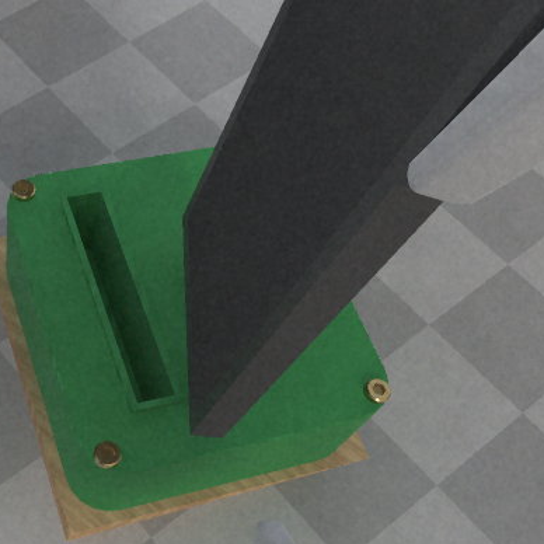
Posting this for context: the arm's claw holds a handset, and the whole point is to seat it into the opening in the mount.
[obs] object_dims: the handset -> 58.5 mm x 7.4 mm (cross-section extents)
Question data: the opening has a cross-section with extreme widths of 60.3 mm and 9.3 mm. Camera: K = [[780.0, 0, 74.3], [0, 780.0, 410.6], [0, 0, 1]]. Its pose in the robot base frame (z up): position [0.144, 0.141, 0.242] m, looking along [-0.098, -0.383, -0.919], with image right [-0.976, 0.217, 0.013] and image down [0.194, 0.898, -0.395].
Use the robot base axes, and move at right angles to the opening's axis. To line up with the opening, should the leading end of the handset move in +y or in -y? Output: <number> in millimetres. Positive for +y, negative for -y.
-15.0

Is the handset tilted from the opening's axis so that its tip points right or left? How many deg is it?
left, 4°

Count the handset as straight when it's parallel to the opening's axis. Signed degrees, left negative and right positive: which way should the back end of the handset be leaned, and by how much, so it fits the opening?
-4°

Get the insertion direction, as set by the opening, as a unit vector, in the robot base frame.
[0.08, 0.00, -1.00]

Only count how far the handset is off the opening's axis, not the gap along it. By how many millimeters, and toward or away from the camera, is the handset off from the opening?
4.6 mm toward the camera.

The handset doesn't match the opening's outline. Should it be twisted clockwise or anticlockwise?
anticlockwise

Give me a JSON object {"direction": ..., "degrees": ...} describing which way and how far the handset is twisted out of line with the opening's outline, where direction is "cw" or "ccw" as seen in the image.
{"direction": "cw", "degrees": 17}

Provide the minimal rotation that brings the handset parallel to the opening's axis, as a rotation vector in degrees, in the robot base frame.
[2, 4, 0]

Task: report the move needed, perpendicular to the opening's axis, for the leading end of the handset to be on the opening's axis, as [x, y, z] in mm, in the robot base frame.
[15.5, -15.0, 1.2]

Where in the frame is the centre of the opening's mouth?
(118, 290)

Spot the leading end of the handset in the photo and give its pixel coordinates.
(200, 322)

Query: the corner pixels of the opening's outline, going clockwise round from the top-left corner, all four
(66, 197), (100, 191), (175, 394), (137, 403)

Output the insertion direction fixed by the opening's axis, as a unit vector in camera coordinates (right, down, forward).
[-0.09, 0.41, 0.91]

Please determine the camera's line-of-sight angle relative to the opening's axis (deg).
34°

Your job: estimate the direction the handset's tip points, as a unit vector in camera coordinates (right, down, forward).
[-0.17, 0.39, 0.90]

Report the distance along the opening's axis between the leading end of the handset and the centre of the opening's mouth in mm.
5.6 mm

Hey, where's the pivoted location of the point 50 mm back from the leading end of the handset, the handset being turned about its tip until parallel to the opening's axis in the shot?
(267, 175)

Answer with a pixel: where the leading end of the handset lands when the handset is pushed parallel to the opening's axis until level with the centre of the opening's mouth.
(194, 334)

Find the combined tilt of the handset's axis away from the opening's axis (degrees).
4°
